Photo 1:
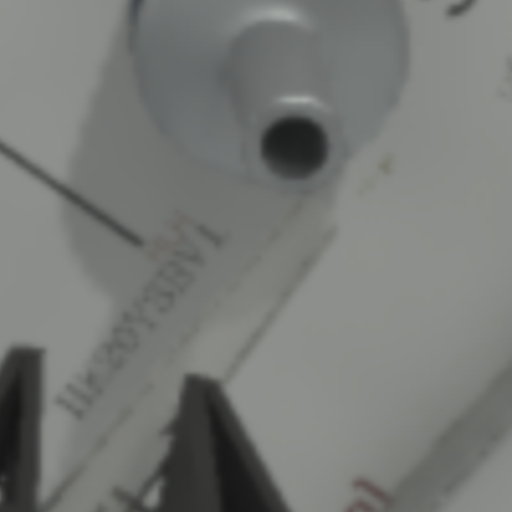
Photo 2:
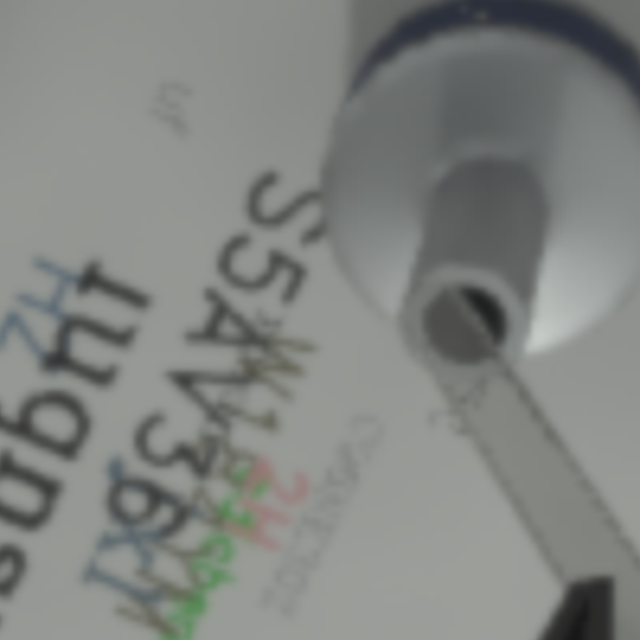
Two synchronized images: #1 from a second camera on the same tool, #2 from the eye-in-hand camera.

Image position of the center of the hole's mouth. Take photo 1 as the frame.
(294, 147)
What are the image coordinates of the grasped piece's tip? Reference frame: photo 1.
(310, 223)
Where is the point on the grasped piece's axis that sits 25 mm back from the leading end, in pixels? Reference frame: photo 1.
(254, 296)
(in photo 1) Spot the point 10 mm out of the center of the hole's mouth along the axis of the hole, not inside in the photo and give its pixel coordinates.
(302, 179)
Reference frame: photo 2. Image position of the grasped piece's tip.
(430, 310)
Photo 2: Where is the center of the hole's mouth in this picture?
(465, 324)
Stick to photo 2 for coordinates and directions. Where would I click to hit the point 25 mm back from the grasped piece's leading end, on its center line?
(504, 423)
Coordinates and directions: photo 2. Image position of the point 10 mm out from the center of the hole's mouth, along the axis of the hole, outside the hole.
(455, 367)
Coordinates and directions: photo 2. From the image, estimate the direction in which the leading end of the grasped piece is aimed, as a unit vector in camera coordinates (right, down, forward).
[-0.35, -0.26, 0.90]
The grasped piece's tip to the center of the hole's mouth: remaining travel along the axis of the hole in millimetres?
9.5 mm
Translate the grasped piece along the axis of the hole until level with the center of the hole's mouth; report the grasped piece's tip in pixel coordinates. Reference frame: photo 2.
(440, 272)
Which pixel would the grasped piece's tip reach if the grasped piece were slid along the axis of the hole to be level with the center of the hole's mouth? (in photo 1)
(303, 192)
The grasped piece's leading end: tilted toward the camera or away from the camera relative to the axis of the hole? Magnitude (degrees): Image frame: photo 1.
10° away
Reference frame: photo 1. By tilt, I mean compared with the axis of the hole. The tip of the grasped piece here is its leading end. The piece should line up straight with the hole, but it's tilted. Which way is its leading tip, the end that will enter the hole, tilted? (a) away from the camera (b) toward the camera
a
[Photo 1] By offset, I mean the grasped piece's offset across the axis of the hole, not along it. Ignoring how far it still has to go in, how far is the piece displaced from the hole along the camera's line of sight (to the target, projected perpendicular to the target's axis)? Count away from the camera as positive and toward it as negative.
+6.0 mm
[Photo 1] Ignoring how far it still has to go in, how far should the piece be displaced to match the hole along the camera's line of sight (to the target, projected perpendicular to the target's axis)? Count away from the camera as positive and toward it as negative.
-6.0 mm
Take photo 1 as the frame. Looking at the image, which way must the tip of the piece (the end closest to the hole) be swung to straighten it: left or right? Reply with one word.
left
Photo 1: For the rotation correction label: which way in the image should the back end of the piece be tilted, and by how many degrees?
Right, 18°
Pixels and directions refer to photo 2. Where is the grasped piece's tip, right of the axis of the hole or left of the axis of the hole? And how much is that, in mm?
3.5 mm left
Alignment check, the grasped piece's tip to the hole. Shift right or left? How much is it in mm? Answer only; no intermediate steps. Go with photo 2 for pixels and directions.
3.5 mm right
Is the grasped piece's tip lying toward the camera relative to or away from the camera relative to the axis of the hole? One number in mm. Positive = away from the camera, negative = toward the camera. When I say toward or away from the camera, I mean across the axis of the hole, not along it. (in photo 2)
-4.9
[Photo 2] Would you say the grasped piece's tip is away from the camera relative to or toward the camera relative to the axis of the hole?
toward
